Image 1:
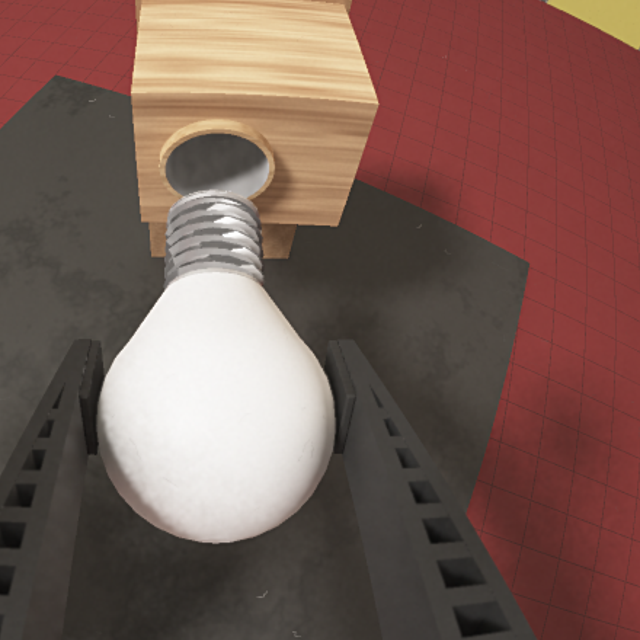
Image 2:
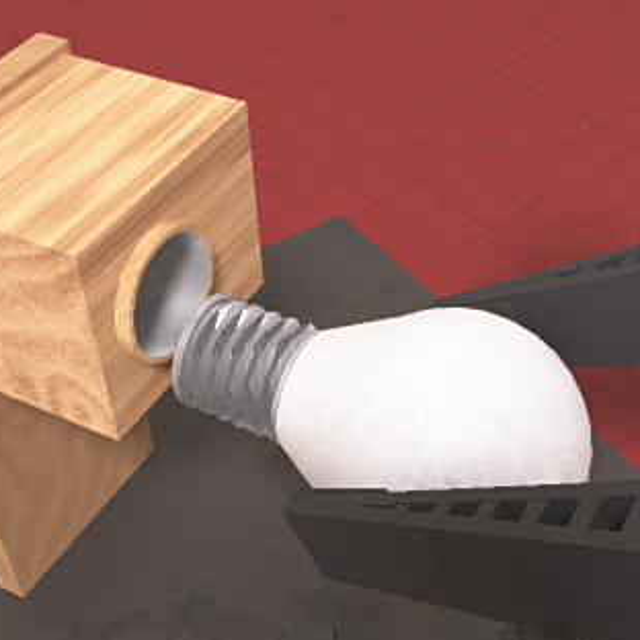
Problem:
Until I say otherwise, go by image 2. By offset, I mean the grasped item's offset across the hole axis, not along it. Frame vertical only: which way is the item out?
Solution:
Toward the bottom
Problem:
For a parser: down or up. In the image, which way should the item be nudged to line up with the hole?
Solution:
up
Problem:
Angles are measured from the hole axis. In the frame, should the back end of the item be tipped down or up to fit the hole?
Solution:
up
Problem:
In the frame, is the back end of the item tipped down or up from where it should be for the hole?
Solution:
down
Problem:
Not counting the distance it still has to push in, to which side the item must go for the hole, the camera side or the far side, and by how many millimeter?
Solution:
To the camera side, 8.3 mm.
